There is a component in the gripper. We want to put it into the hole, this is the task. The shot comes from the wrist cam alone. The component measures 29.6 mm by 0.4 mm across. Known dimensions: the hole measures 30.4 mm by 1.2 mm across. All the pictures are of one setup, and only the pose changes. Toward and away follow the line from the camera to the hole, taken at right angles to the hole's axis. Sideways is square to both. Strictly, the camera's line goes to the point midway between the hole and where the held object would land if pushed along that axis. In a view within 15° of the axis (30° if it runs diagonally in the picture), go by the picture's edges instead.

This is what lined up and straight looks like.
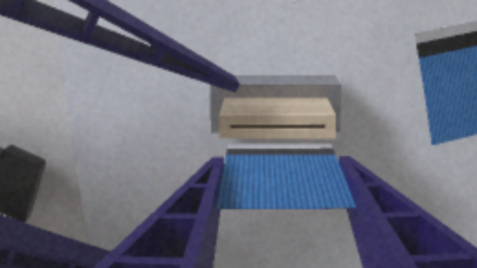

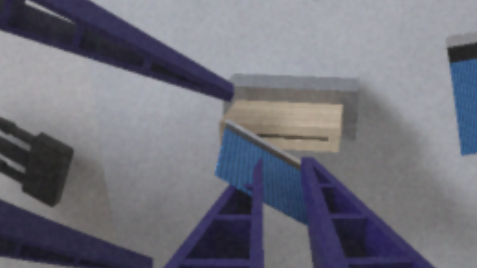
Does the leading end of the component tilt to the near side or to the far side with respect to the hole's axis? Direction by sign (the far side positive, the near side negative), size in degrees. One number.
+7
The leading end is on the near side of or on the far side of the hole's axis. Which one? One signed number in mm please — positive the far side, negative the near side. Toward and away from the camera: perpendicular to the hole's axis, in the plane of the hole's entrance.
-2
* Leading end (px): (271, 144)
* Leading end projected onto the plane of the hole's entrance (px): (278, 130)

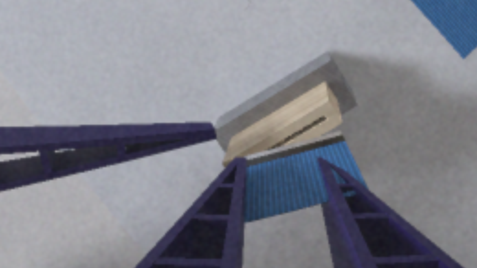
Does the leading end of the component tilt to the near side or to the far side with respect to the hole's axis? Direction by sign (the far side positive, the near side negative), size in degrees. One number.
+3
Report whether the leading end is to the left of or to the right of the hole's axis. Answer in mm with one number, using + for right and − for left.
+3
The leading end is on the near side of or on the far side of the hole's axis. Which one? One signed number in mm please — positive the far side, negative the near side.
-1
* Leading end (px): (290, 144)
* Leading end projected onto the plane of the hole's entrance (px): (290, 140)
